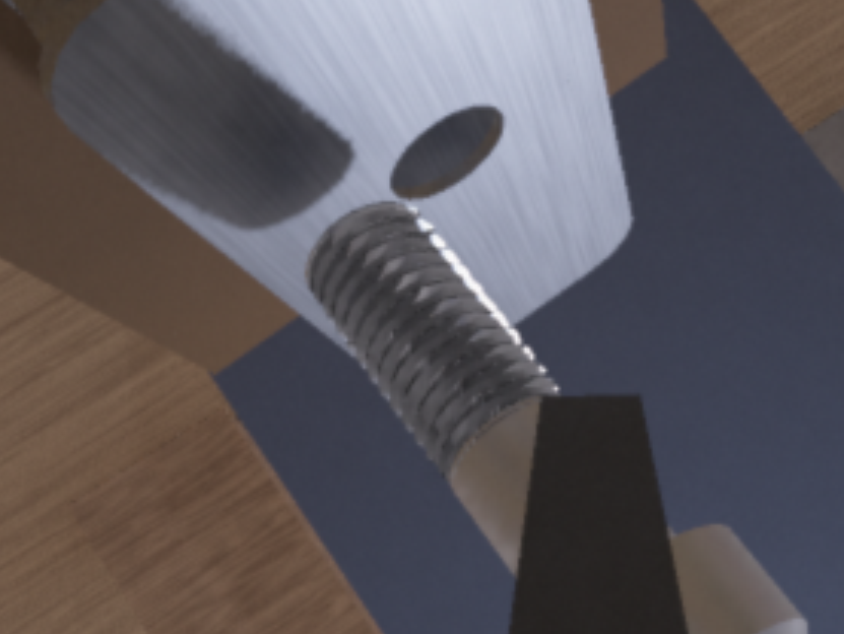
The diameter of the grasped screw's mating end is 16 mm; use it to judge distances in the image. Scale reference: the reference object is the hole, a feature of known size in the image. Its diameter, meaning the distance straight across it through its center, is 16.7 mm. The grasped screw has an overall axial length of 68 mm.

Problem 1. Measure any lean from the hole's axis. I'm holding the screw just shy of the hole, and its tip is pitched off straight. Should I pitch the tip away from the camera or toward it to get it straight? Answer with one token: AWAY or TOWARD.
TOWARD

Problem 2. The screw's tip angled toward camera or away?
away

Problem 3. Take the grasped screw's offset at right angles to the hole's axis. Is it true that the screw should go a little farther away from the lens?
Yes

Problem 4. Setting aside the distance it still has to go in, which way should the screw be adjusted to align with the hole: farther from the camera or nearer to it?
Farther

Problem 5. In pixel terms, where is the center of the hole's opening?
x=448, y=154

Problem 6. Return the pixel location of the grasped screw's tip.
x=364, y=252

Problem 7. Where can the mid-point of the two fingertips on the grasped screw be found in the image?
x=593, y=487

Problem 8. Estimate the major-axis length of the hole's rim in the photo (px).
135 px

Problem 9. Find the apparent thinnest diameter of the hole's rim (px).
62 px

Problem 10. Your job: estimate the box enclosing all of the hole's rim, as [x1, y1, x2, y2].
[390, 104, 504, 200]

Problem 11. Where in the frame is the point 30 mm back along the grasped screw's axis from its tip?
x=503, y=435

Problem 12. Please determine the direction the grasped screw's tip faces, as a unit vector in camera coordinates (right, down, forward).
[-0.58, -0.73, 0.36]

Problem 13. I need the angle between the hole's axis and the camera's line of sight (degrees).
63.9°

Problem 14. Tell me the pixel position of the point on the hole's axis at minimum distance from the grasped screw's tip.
x=482, y=201

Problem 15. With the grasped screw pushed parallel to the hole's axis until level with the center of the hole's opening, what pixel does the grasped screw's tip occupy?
x=329, y=202

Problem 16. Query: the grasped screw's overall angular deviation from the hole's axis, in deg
13.6°

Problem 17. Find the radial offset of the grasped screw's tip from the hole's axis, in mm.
17 mm
